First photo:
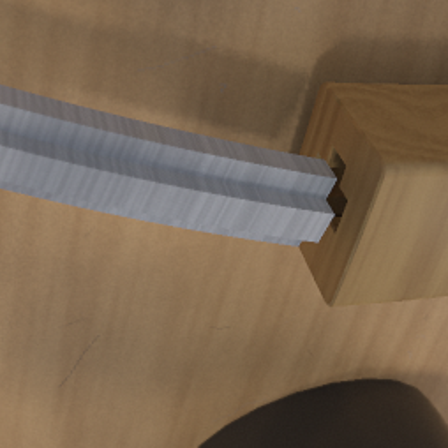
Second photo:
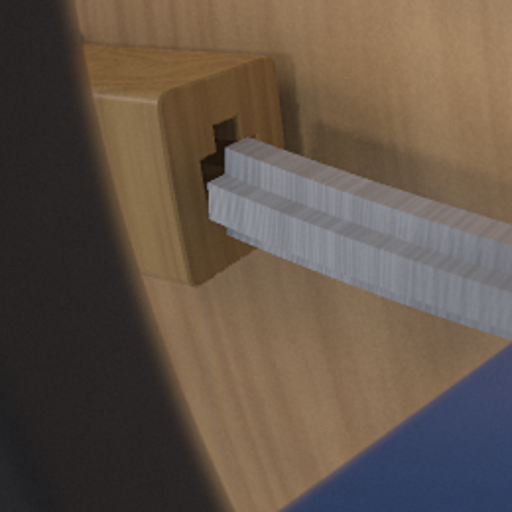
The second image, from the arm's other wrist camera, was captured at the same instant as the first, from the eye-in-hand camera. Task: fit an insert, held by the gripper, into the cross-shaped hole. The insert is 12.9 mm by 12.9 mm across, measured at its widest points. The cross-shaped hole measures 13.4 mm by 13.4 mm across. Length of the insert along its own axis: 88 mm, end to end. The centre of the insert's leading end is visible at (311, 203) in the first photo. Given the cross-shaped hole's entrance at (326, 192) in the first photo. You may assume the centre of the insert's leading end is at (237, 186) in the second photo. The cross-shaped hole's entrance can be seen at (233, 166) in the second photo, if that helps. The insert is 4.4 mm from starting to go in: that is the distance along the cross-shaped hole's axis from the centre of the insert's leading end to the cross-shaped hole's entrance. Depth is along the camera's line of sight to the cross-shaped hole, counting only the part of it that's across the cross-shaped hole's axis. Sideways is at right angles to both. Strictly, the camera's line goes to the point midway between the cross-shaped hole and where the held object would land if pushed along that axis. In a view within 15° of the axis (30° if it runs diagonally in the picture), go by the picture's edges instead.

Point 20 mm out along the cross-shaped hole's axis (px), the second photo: (340, 180)
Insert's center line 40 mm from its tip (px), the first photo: (61, 152)
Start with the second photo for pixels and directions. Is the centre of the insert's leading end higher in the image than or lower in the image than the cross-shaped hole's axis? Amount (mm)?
Lower, 2.6 mm
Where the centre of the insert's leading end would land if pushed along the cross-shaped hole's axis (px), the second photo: (215, 182)
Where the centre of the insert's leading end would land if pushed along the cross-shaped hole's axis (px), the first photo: (337, 203)
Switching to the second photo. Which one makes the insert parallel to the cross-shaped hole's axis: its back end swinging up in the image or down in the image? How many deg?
Up, 10°
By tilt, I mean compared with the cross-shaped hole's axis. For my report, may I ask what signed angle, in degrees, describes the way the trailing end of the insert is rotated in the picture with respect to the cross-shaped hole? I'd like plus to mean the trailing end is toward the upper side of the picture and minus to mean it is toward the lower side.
-10°
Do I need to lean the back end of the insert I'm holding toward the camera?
Yes.
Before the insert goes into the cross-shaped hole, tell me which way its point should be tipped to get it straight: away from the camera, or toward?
Away
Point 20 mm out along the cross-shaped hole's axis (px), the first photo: (206, 190)
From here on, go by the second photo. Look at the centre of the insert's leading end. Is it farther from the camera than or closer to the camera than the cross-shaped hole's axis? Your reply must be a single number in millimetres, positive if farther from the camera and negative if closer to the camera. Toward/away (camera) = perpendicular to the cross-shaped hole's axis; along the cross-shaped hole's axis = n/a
-3.8
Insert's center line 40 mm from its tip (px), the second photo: (485, 274)
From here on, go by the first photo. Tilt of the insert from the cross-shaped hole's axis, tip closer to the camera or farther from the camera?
Farther
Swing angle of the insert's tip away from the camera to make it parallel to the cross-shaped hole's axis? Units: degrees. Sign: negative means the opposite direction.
-7
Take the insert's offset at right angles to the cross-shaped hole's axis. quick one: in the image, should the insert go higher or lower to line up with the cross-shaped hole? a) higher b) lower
a
